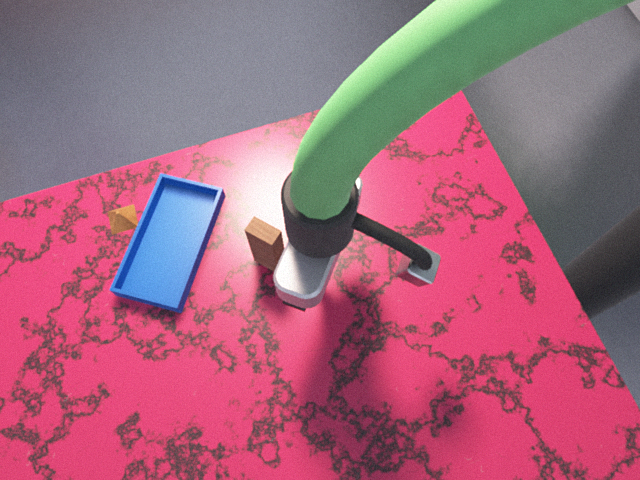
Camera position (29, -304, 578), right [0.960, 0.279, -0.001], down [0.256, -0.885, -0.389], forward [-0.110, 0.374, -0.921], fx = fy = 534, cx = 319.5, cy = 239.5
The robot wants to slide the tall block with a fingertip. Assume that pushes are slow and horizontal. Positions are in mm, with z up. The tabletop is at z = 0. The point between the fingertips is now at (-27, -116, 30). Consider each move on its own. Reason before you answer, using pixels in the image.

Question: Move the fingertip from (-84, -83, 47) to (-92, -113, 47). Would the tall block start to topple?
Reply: Center of mass: (266, 246)
Path: (277, 224) to (262, 246)
The push is 47 mm up, and the edge of the base is 9 mm past the center of mass.
Tipping takes table friction over about 0.2, and most tables have more.
Answer: Yes

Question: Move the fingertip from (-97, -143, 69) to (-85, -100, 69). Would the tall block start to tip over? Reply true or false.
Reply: Center of mass: (266, 246)
Path: (245, 262) to (270, 229)
The push is 69 mm up, and the edge of the base is 9 mm past the center of mass.
Tipping takes table friction over about 0.1, and most tables have more.
Answer: true
